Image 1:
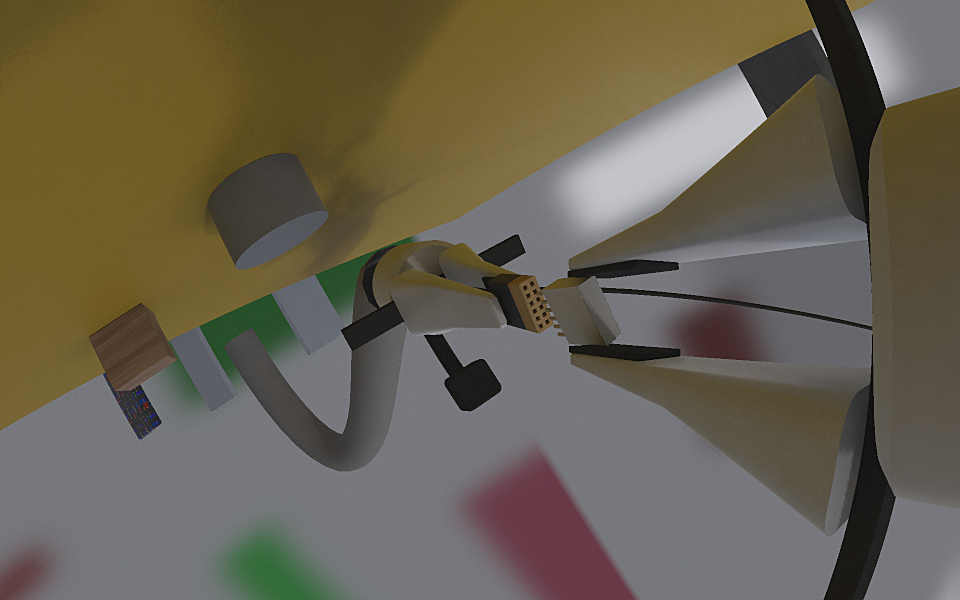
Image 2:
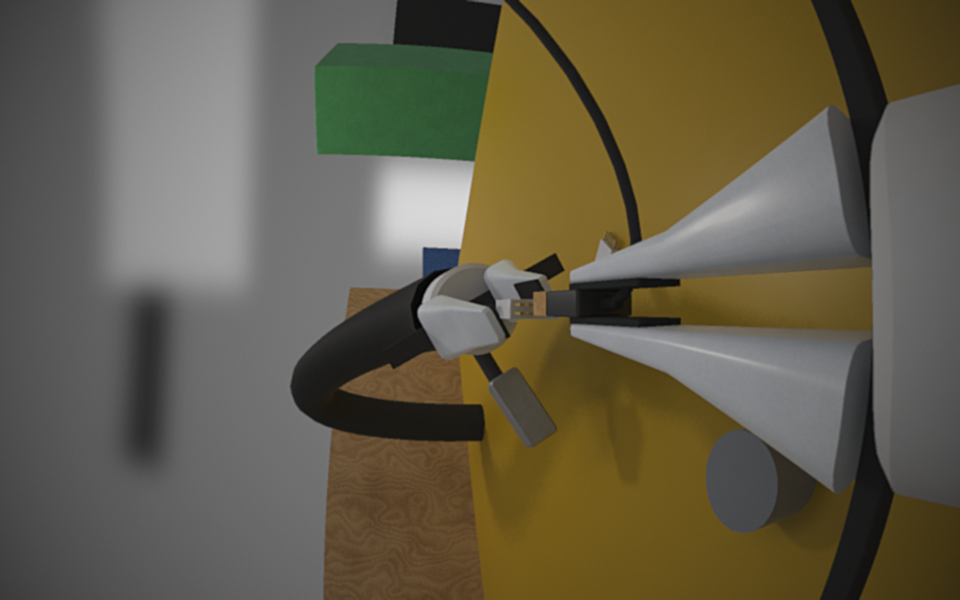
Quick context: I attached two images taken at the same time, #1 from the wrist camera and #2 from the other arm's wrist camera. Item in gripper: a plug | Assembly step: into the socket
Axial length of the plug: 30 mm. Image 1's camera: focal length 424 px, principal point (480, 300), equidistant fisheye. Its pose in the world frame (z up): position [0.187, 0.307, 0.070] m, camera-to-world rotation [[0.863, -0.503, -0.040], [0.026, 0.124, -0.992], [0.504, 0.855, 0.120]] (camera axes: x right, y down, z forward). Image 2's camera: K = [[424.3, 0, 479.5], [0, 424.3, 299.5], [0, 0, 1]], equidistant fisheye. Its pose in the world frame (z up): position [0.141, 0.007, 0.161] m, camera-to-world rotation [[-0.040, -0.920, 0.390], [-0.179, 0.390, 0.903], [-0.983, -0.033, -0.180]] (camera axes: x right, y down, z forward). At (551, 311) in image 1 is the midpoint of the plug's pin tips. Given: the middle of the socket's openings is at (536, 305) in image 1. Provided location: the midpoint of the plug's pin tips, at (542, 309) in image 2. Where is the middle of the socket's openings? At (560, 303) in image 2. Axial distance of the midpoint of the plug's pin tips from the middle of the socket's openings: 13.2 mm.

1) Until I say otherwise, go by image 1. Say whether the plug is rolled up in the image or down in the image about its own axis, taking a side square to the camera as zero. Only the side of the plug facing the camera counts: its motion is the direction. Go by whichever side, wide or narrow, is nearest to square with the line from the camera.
down
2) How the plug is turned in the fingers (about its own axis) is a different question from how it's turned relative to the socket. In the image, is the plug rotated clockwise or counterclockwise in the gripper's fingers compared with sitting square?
counterclockwise
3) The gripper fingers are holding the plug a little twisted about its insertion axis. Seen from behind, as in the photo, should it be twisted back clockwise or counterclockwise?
Clockwise
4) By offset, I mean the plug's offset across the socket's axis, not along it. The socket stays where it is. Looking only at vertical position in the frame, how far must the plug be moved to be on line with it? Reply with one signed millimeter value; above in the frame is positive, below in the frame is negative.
+1.5 mm
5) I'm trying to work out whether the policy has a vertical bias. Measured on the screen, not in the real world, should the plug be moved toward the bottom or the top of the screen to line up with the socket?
Top
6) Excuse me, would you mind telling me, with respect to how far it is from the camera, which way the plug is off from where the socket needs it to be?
Too near the camera
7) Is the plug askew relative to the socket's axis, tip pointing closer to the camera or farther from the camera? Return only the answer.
farther
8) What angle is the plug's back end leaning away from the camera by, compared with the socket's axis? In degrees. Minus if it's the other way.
-6
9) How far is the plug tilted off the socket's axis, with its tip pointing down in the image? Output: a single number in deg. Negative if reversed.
6
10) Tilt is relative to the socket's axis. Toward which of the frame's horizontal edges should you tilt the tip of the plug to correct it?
Toward the top edge
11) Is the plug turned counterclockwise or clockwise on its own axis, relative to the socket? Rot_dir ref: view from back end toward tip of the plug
counterclockwise
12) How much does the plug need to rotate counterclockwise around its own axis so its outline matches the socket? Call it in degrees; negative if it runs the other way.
-2
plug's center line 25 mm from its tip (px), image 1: (591, 310)
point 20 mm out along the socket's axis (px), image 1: (566, 310)
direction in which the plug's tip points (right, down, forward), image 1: [-0.36, 0.03, 0.93]
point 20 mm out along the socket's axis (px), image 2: (534, 304)
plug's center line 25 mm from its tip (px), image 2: (522, 309)
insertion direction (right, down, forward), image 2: [0.36, -0.01, -0.93]
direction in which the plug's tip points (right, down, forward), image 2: [0.22, -0.02, -0.97]
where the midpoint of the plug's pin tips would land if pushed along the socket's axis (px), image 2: (559, 309)
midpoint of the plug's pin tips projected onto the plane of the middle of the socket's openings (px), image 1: (532, 308)
